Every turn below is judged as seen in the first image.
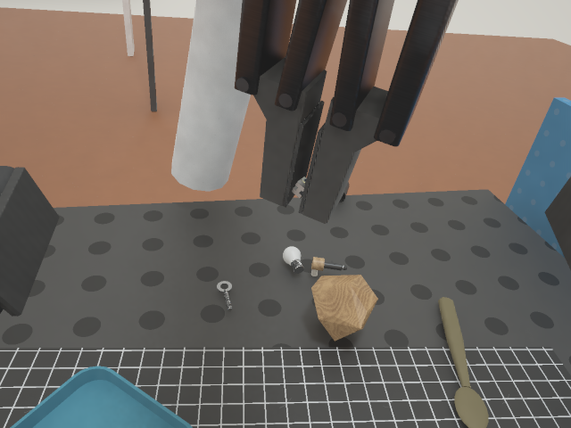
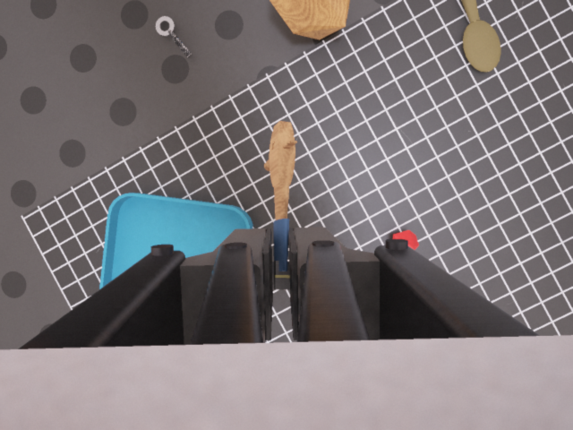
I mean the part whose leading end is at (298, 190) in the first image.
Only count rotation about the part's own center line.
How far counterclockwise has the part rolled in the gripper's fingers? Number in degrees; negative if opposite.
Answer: -19.4
